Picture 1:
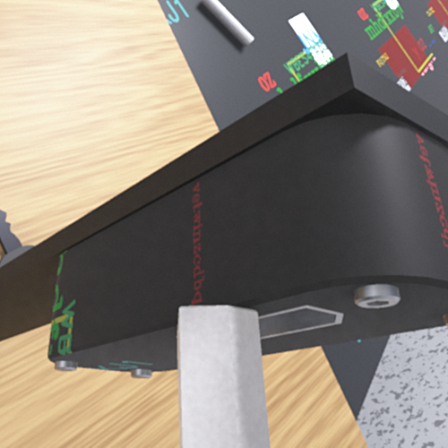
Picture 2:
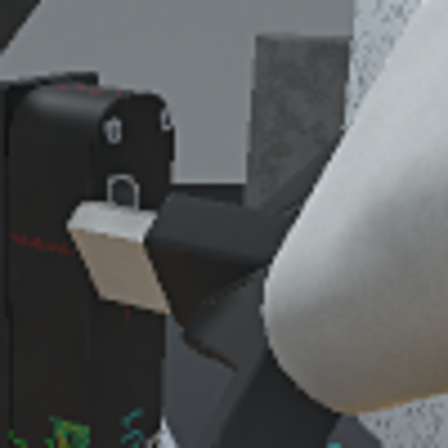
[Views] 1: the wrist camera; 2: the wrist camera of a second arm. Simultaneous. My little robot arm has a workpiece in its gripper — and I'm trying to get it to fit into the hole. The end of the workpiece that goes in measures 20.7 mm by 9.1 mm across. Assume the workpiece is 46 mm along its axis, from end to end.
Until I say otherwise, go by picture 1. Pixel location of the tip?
(213, 321)

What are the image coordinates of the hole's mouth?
(269, 326)

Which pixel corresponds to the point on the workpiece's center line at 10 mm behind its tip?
(218, 410)

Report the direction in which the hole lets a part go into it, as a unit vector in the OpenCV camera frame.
[0.01, -0.85, 0.53]

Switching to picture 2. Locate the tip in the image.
(95, 244)

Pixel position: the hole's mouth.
(122, 232)

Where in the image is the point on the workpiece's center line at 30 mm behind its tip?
(234, 274)

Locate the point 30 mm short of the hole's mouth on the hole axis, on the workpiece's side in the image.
(255, 259)

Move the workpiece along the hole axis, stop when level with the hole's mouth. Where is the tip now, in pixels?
(92, 244)

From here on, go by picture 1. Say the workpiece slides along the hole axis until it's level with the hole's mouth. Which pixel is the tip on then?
(213, 317)

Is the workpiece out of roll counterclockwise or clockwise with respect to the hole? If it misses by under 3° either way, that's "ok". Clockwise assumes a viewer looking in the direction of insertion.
counterclockwise

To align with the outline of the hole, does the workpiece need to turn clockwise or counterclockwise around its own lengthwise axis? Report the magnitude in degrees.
clockwise, 37°

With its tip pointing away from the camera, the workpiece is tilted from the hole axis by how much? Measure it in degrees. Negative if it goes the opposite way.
-2

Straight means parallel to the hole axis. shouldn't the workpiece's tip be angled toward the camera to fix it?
no

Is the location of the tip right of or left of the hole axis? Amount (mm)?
left, 7.3 mm

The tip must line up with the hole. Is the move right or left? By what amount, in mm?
right, 7.3 mm

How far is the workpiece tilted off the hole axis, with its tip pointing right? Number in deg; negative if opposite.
-1

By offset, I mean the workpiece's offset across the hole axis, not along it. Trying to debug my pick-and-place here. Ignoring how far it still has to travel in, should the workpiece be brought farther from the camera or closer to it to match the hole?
Farther

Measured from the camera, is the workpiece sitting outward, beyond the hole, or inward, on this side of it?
Inward
